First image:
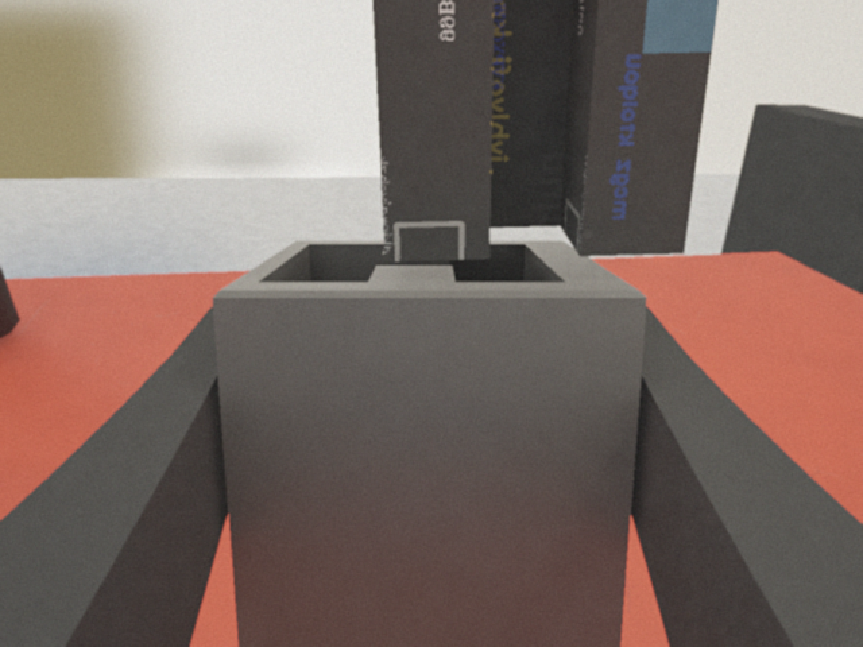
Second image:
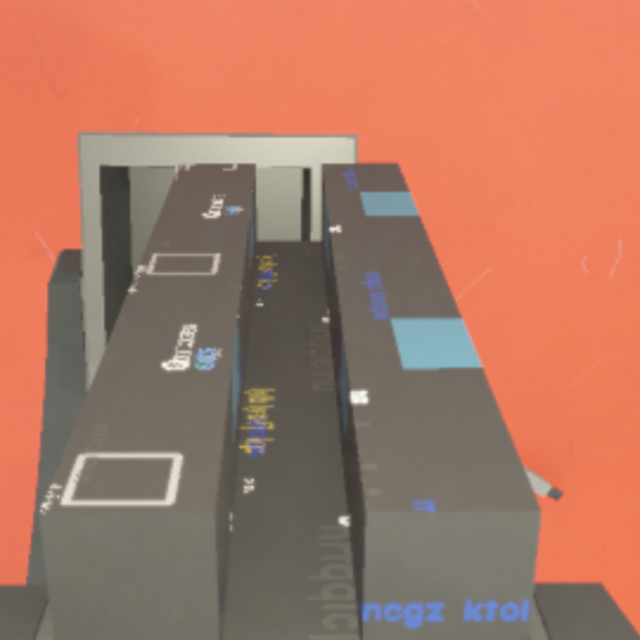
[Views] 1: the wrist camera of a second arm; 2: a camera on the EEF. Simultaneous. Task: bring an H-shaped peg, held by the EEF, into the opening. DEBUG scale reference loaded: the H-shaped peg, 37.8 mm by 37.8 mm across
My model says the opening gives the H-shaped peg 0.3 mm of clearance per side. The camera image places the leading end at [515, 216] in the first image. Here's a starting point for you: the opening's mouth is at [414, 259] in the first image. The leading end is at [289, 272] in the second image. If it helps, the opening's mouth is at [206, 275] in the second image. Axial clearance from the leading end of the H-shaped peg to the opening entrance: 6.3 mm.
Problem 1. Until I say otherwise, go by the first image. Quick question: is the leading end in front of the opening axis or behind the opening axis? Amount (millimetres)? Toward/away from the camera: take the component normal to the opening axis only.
1.9 mm behind

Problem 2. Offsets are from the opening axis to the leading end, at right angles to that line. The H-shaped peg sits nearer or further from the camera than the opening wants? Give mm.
Further, 1.9 mm.
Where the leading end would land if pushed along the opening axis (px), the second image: [288, 269]

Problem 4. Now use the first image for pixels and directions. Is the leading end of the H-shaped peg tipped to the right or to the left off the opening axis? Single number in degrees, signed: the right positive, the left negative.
0.6

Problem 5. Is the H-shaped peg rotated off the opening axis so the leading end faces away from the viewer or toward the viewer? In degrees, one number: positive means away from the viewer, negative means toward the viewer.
10.9

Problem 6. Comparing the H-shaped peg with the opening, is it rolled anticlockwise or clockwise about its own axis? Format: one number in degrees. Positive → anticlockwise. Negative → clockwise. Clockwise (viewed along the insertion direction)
1.0

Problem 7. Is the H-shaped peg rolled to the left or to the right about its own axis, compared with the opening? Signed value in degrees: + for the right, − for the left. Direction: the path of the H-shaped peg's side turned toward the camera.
1.0
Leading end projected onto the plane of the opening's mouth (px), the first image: [513, 258]
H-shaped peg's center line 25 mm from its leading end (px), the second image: [289, 313]
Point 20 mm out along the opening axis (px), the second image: [202, 284]
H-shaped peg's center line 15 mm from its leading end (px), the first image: [518, 113]
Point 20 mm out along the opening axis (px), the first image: [414, 122]
